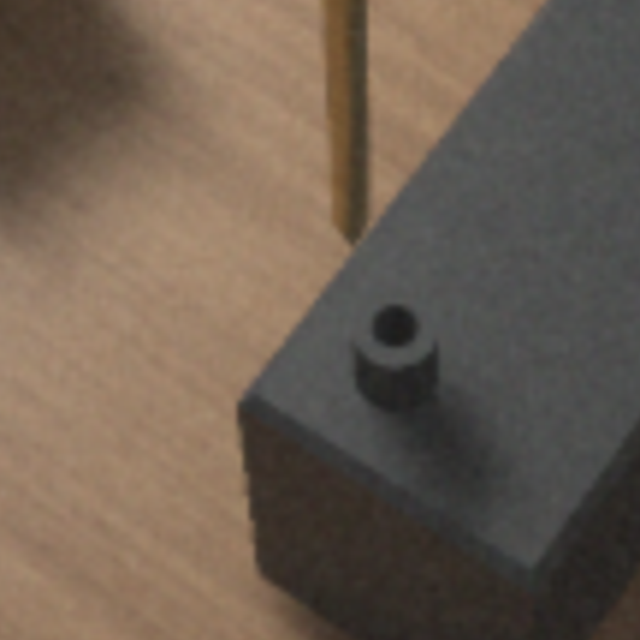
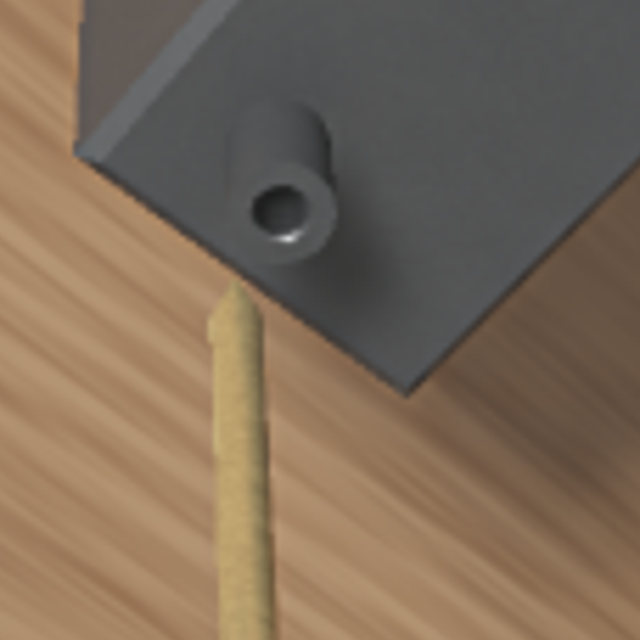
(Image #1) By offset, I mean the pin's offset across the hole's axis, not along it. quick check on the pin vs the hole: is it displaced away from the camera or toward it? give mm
away from the camera, 1.6 mm
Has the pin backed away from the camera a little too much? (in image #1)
Yes
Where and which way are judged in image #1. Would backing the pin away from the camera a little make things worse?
Yes
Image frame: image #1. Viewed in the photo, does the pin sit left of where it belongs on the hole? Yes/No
Yes
